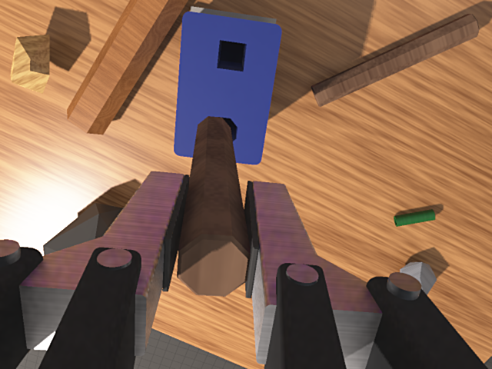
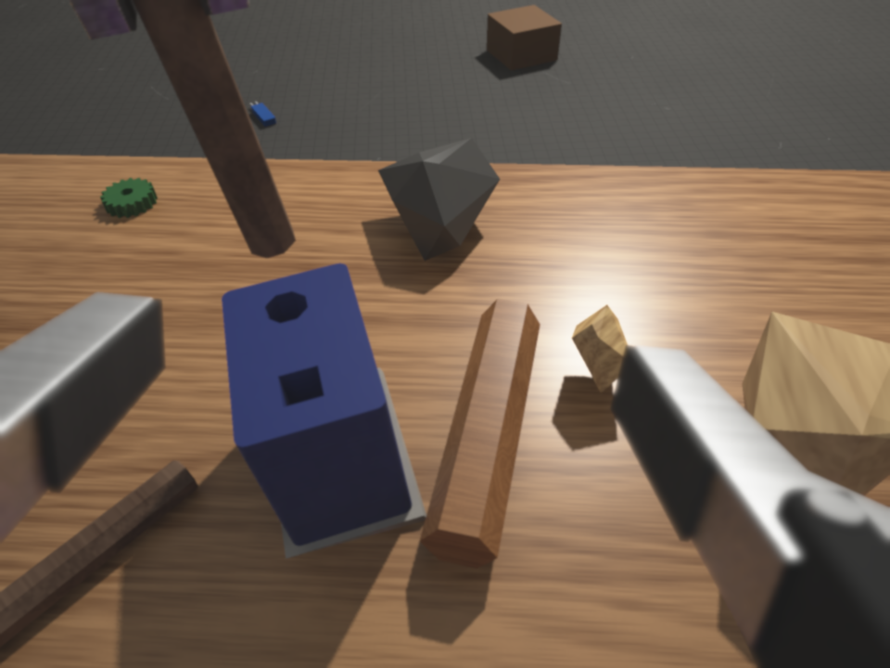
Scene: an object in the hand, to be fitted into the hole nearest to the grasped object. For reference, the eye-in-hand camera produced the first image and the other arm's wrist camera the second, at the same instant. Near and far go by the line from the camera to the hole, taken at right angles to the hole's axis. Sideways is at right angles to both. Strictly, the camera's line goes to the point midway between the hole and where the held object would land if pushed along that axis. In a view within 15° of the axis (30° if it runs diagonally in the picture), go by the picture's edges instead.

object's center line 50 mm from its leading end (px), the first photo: (213, 178)
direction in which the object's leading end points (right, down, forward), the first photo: [-0.08, -0.38, 0.92]
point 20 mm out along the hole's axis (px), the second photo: (269, 261)
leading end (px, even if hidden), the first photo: (213, 132)
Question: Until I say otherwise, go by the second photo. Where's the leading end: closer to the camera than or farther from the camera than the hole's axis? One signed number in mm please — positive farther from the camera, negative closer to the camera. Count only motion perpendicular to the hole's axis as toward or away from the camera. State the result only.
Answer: -8.3
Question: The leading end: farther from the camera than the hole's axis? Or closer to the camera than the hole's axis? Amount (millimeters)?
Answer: closer, 8.3 mm
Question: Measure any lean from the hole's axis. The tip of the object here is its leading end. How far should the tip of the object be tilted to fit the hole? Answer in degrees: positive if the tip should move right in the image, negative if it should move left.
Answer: -2.9°
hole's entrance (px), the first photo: (222, 131)
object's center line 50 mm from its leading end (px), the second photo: (202, 78)
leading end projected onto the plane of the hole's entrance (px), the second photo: (300, 320)
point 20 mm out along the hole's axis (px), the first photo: (221, 143)
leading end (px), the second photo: (273, 243)
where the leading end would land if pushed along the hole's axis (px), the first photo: (216, 114)
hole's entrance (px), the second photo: (286, 306)
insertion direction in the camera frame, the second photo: [0.08, 0.67, 0.74]
